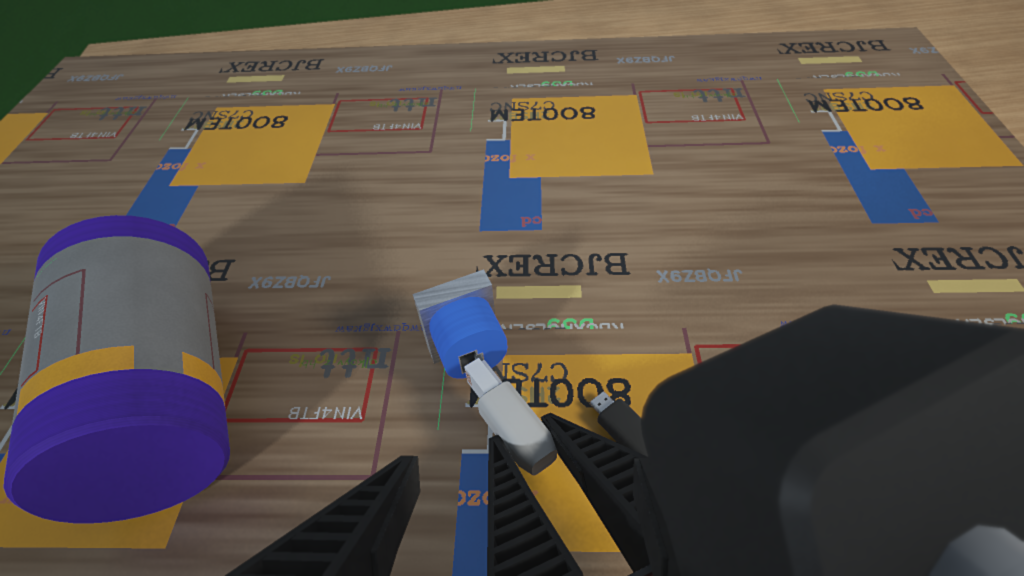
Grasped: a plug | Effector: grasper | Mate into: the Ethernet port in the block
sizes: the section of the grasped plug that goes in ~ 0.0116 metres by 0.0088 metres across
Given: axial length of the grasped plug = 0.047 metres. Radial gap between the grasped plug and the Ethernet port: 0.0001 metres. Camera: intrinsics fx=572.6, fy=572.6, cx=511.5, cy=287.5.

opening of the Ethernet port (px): (469, 361)
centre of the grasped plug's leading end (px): (472, 369)
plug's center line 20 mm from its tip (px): (501, 406)
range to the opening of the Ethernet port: 23.0 cm
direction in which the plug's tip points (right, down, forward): [-0.57, -0.61, 0.54]
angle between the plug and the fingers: 30°
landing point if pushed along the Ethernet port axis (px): (469, 362)
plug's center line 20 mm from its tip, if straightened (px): (491, 411)
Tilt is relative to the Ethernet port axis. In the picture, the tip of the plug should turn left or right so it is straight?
right
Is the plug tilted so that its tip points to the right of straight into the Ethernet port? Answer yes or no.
no
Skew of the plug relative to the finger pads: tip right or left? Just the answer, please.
left
